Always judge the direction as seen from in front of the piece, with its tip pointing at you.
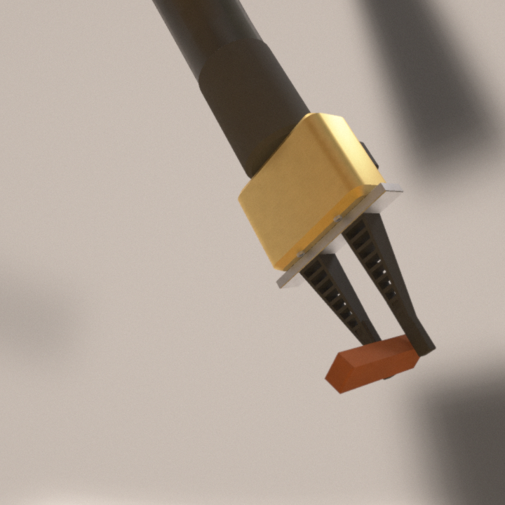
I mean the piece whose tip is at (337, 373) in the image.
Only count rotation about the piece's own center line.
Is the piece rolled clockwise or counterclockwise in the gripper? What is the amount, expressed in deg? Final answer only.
22.4° counterclockwise

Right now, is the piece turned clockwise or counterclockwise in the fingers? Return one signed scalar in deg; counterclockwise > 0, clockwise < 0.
22.4
